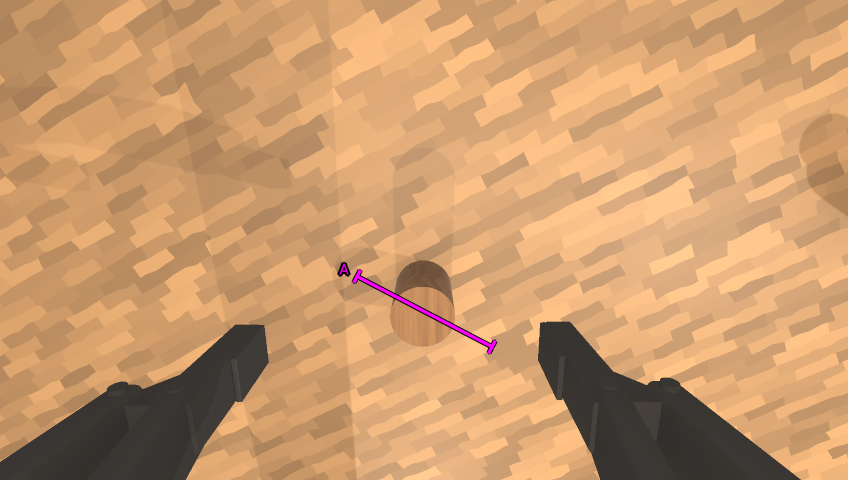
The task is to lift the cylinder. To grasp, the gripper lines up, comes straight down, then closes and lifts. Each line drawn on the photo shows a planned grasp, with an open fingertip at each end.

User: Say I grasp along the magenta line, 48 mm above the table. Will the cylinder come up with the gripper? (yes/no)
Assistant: yes

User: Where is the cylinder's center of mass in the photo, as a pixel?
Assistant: [423, 300]
